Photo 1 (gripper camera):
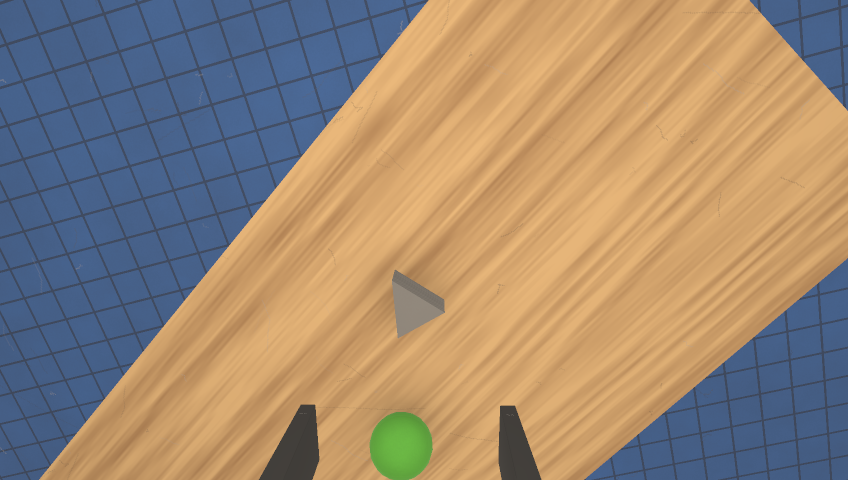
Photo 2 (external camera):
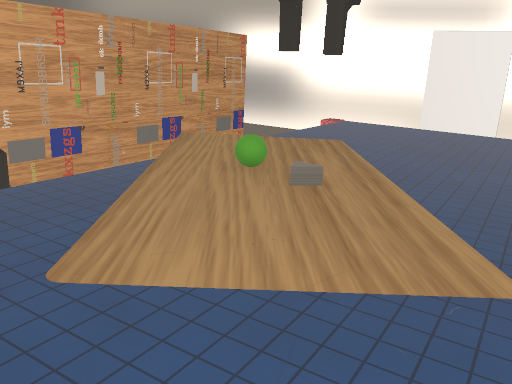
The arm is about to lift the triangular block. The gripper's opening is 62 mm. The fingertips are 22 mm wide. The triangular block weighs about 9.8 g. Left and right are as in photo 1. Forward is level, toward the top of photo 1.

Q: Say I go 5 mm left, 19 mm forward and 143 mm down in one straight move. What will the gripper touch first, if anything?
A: The table
